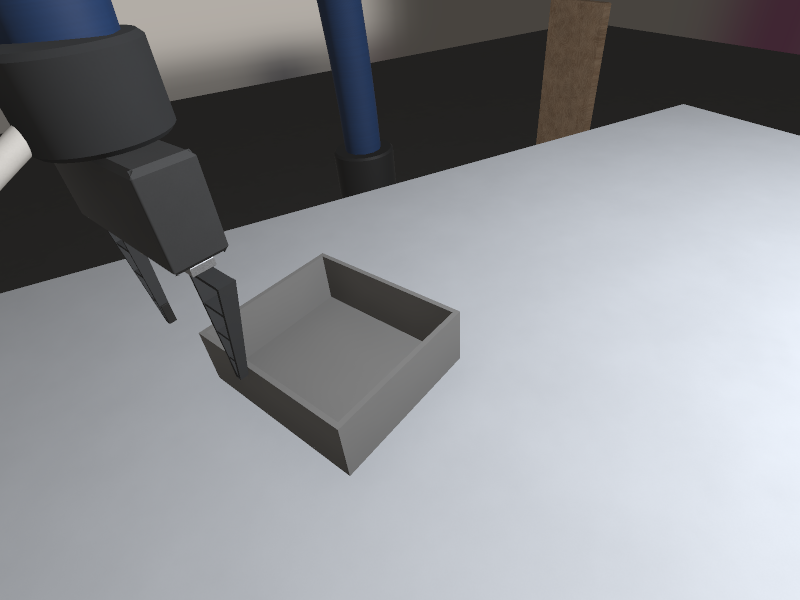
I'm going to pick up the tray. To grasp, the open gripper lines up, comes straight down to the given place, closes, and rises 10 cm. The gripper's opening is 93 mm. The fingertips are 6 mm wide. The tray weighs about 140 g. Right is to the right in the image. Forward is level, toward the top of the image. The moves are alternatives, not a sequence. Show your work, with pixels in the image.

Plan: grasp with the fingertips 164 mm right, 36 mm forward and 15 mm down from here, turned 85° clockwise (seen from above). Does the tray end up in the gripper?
Open fingertips: [388, 352] and [451, 286]
Their height above the table: 30 mm
Way in: clear.
The fingers overlap it by 20 mm from their tips.
Width at the pads: 3 mm
Once gripped, the pads press on it head-on.
Weight: about 140 g
Center of mass: [335, 352], 75 mm horizontally from the middle of where it's gripped
The pads can hold that.
Answer: Yes

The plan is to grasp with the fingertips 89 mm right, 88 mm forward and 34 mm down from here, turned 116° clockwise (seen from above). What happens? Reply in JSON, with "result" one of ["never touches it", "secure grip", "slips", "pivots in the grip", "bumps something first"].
Open fingertips: [291, 315] and [386, 285]
Their height above the table: 11 mm
Way in: a finger hits the tray at [281, 283].
Answer: {"result": "bumps something first"}

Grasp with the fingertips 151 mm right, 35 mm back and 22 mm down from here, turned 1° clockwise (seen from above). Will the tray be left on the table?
Open fingertips: [362, 362] and [462, 426]
Their height above the table: 22 mm
Way in: clear.
The fingers overlap it by 28 mm from their tips.
Width at the pads: 3 mm
Once gripped, the pads press on it head-on.
Weight: about 140 g
Center of mass: [335, 352], 73 mm horizontally from the middle of where it's gripped
The pads can hold that.
Answer: No.

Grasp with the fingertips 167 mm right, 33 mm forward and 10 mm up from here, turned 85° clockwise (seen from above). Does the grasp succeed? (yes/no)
Open fingertips: [389, 329] and [455, 264]
Their height above the table: 55 mm
Way in: clear.
Between the pads: nothing. They close 5 mm short of it.
Answer: no

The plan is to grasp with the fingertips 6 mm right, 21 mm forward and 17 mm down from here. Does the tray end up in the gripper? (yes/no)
Open fingertips: [196, 320] and [261, 367]
Their height above the table: 28 mm
Way in: clear.
The fingers overlap it by 22 mm from their tips.
Width at the pads: 3 mm
Once gripped, the pads press on it head-on.
Weight: about 140 g
Center of mass: [335, 352], 88 mm horizontally from the middle of where it's gripped
The pads can hold that.
Answer: yes

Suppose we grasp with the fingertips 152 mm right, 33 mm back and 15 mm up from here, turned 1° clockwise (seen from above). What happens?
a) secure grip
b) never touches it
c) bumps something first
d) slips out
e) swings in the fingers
Open fingertips: [356, 324] and [463, 385]
Their height above the table: 59 mm
Way in: clear.
Between the pads: nothing. They close 9 mm short of it.
Answer: b
